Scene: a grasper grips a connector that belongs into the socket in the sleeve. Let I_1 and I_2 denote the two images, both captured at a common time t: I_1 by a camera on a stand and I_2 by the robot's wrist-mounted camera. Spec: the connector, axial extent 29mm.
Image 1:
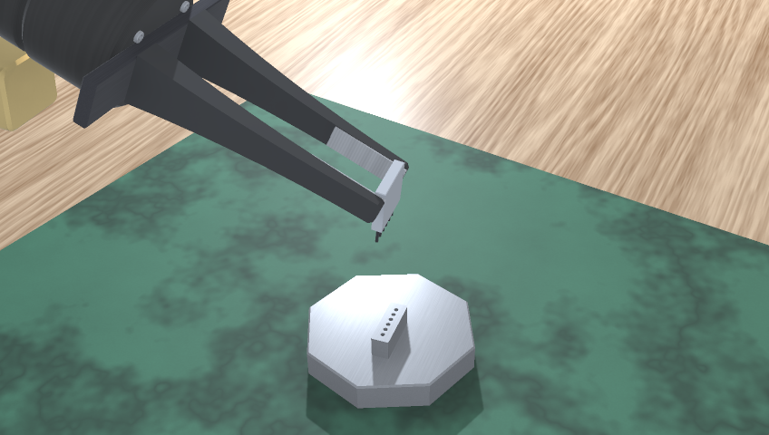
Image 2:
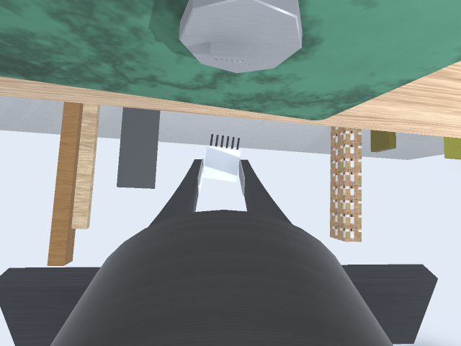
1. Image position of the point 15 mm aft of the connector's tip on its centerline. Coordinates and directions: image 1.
[387, 201]
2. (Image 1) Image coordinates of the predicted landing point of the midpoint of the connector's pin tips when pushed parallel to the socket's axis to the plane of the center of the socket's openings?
[386, 320]
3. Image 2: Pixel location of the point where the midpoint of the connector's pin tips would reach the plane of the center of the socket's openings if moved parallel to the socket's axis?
[229, 59]
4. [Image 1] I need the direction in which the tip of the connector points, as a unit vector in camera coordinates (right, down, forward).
[-0.08, 0.72, 0.69]
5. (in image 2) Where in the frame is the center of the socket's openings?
[228, 60]
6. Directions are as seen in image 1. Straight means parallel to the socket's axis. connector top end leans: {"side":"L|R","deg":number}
{"side":"R","deg":5.7}
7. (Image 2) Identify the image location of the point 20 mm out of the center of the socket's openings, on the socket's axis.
[227, 89]
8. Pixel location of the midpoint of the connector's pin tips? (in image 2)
[225, 136]
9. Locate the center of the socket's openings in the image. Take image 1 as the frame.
[389, 321]
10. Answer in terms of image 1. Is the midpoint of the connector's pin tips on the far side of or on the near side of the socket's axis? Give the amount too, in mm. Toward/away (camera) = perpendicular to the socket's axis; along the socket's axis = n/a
Far side, 1 mm
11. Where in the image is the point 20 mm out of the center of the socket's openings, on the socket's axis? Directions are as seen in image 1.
[388, 288]
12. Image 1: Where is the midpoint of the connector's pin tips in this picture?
[384, 227]
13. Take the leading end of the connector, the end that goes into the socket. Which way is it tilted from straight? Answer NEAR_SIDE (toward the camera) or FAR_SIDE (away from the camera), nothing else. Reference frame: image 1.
FAR_SIDE
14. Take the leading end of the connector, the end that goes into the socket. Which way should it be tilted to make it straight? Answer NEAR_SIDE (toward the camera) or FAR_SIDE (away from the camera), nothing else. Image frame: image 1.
NEAR_SIDE
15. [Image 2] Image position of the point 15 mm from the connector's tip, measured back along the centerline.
[222, 158]
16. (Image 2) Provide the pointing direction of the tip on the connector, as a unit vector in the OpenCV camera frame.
[0.14, -0.99, -0.05]
